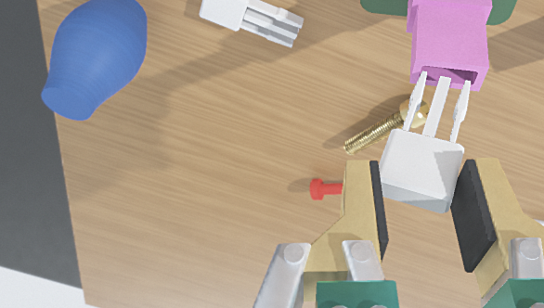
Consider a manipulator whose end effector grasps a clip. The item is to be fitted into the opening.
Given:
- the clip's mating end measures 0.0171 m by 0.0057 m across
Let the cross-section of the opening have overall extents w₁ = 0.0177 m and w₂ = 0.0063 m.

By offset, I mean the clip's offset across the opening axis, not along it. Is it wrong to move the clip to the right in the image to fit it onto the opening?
No
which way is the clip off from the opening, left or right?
left
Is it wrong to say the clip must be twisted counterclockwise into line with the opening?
Yes
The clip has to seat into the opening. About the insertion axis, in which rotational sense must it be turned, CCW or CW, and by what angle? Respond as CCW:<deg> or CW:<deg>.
CW:4
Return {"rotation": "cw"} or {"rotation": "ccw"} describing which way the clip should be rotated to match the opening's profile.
{"rotation": "cw"}
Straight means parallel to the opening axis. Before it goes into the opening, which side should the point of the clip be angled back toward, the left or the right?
It should be angled back toward the left.
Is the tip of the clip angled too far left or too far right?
Too far right
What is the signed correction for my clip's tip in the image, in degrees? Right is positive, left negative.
-11°
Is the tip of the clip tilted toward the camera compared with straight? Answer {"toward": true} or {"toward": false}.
{"toward": false}
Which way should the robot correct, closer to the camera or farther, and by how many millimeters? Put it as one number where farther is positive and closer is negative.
-1.3 mm
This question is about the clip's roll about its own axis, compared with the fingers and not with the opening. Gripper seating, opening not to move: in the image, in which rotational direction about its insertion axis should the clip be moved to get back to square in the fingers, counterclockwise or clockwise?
Clockwise
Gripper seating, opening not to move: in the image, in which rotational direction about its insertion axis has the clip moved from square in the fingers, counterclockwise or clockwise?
Counterclockwise
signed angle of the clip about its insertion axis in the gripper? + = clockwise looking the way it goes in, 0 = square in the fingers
-3°
